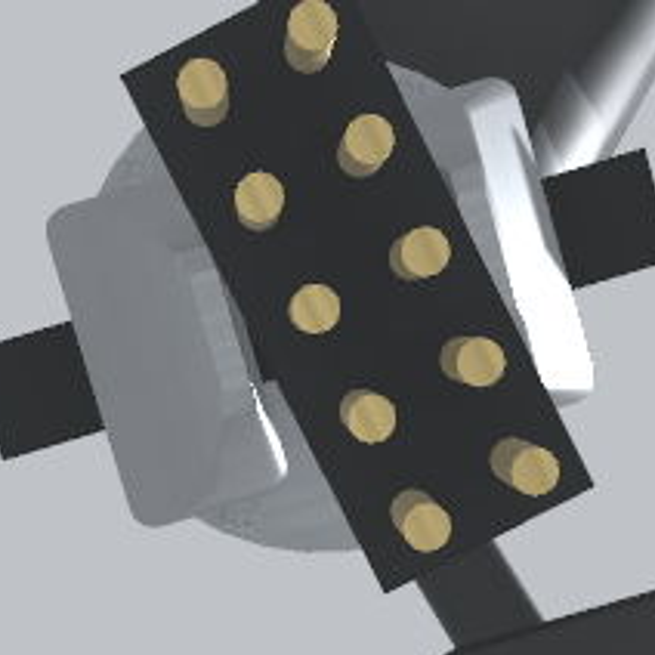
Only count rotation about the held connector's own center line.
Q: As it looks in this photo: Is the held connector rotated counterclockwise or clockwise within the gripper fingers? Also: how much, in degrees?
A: Counterclockwise, 11°
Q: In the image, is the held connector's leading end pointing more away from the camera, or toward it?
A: Toward
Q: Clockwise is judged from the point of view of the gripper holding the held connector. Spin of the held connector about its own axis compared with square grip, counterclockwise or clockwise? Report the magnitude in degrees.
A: Clockwise, 11°
